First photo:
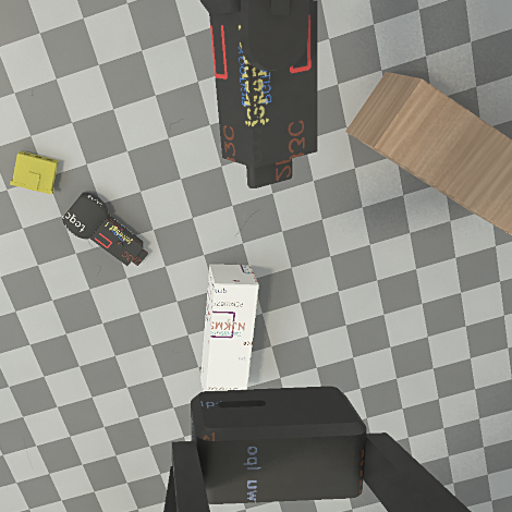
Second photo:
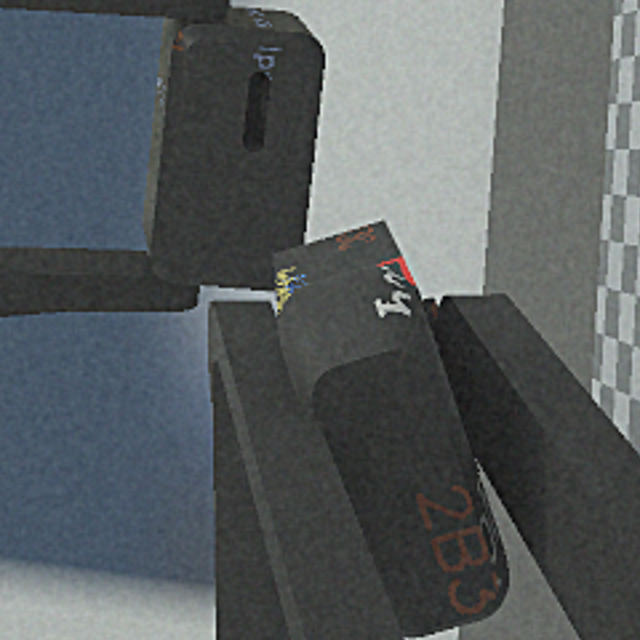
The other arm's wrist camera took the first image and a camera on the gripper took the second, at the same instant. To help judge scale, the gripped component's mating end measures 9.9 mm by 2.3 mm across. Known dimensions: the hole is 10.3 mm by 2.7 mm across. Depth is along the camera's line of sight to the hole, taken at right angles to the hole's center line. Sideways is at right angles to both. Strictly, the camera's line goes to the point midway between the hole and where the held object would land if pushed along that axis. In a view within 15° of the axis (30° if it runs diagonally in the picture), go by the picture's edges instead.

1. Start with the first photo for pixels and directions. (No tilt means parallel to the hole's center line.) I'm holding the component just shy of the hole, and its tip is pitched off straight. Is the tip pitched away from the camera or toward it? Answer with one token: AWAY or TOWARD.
AWAY
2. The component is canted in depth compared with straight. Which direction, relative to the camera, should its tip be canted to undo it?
Toward the camera
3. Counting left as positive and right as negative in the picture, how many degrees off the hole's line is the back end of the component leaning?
4°
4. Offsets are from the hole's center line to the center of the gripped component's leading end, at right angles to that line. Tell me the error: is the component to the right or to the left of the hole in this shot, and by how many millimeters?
To the right, 5.2 millimeters
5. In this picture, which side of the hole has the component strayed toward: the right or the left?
It has strayed toward the right.
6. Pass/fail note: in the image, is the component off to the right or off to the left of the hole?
Off to the right
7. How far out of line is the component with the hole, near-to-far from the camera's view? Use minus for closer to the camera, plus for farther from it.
+4.3 mm
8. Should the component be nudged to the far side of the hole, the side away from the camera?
No
